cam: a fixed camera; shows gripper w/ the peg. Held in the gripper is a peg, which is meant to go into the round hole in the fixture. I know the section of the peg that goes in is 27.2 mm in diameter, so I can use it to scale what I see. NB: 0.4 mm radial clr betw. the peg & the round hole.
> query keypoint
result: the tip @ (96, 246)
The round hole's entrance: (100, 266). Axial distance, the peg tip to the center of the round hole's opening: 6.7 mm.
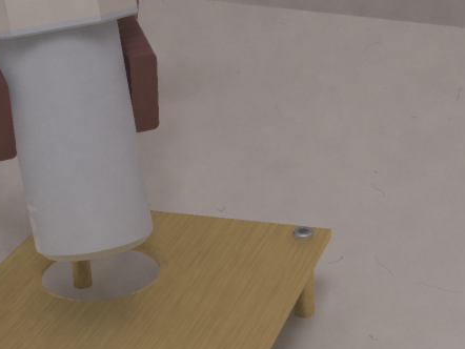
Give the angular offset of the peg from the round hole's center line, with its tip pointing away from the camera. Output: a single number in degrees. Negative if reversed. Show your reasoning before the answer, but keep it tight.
If it were straight, the peg would be seen about 63° from end-on
It's seen about 77° from end-on
Its tail end leans 77 - 63 = 14° further from the camera, so its tip points nearer to the camera
Answer: -14

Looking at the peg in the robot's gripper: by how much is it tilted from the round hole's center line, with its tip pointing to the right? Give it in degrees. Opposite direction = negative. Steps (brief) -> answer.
Tip at (96, 246)
50 mm back along its center line: (55, 27)
If it were straight, that would be at (73, 33)
The difference has a component of 18.3 px to the left
At about 4.7 px/mm, that's 18.3 / 4.7 = 3.9 mm
Its tail end leans asin(3.9 / 50) = 4° that way, so its tip points to the right
Answer: 4

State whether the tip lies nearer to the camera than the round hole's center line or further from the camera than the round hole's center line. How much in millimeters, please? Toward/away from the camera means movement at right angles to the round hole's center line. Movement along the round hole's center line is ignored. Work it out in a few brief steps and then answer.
Tip at (96, 246), round hole at (100, 266)
Gap along the axis ≈ 6.7 mm
Pushed straight in, it lands at (99, 272)
Its miss has a component of 5.1 px nearer to the camera
Scale that way ≈ 2.0 px/mm
Offset = 5.1 / 2.0 = 2.6 mm
Answer: Nearer, 2.6 mm

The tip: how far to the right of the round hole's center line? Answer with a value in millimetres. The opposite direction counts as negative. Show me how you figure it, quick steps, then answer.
Tip at (96, 246), round hole at (100, 266)
Gap along the axis ≈ 6.7 mm
Pushed straight in, it lands at (99, 272)
Its miss has a component of 1.5 px to the left
Scale that way ≈ 4.31 px/mm
Offset = 1.5 / 4.31 = 0.3 mm
Answer: -0.3

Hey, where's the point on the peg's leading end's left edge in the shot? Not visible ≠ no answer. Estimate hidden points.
(46, 255)

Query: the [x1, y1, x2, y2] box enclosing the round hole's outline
[40, 240, 159, 296]

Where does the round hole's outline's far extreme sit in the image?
(97, 240)

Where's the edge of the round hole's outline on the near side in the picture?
(103, 295)

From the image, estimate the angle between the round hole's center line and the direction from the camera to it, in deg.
62°

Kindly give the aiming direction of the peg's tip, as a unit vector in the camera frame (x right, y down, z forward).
[0.16, 0.96, 0.24]
